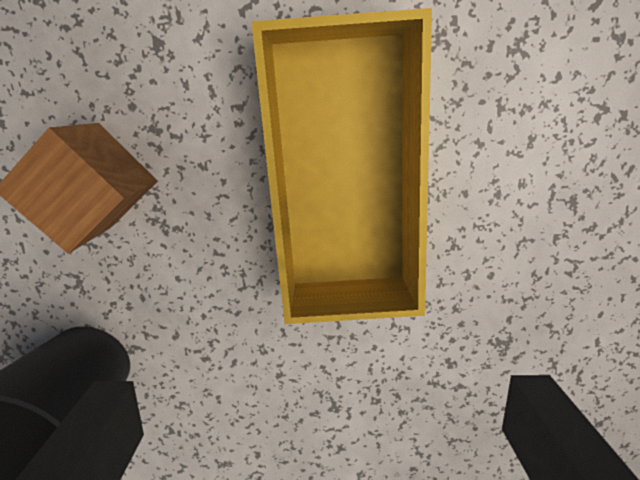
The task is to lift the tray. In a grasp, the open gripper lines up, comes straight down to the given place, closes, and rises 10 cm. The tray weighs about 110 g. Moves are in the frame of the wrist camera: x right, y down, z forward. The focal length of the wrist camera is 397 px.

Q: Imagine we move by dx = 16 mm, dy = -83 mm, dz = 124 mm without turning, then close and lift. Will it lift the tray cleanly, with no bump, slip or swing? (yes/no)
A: yes
